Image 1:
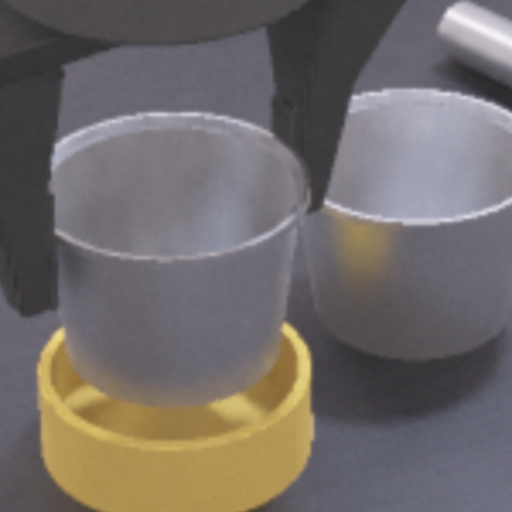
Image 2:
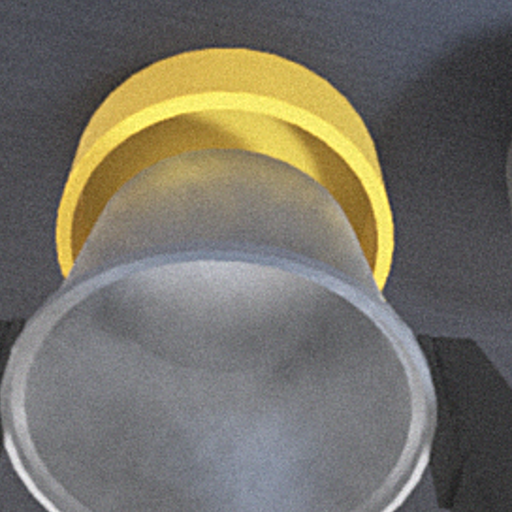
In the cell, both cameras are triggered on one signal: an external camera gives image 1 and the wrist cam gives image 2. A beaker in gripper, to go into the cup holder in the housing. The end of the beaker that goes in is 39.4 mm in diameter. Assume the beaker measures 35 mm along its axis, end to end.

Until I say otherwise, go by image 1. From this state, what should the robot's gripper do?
It's lined up and straight, so push it straight in.

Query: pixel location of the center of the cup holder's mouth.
(174, 366)

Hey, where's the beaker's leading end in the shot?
(173, 345)

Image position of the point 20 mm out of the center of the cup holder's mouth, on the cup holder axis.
(171, 275)

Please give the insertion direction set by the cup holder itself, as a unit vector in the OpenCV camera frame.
[0.03, 0.90, 0.43]

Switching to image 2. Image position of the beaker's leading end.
(223, 271)

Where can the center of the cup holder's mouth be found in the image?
(223, 254)

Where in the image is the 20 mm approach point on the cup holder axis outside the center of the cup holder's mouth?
(220, 334)

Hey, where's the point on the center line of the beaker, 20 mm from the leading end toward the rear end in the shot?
(219, 356)

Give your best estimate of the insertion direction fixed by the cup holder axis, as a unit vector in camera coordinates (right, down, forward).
[0.03, -0.62, 0.78]

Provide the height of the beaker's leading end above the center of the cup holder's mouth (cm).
0.47

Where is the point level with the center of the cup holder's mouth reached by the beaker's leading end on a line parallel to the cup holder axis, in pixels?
(223, 254)

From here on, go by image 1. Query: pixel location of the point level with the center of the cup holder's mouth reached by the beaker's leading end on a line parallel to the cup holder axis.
(174, 366)
